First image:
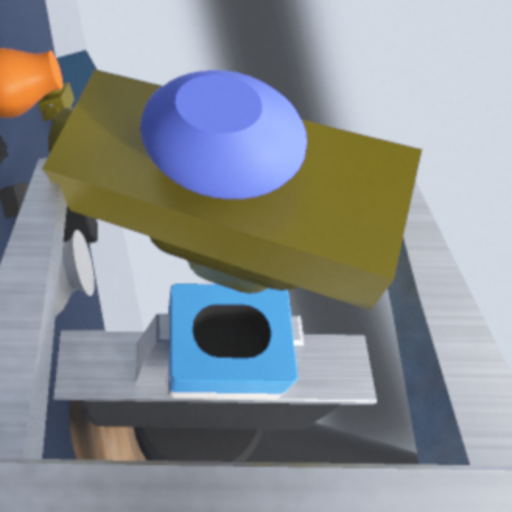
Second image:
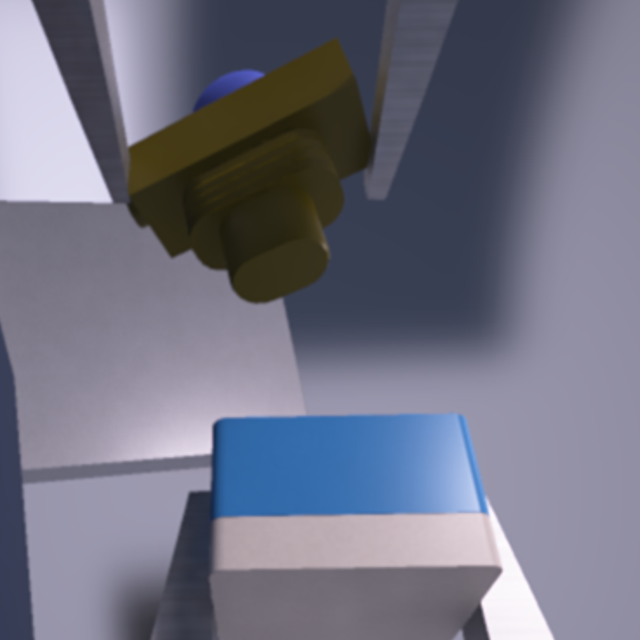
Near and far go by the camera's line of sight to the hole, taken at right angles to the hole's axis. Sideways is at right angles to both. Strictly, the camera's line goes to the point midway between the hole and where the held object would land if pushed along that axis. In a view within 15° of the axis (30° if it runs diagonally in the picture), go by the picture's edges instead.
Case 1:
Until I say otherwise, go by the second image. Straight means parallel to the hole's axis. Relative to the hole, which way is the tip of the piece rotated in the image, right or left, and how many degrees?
Right, 8.8 degrees
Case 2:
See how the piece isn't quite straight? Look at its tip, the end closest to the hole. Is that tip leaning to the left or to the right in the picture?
Right
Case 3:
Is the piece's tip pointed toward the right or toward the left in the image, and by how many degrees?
Toward the right, 8.8°
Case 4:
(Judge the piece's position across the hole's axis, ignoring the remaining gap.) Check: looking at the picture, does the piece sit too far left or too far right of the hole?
Too far left
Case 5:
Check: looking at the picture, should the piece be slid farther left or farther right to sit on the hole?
Farther right
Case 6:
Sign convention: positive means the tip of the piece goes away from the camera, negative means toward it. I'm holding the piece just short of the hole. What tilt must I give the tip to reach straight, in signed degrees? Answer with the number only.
-5.5
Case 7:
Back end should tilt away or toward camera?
away
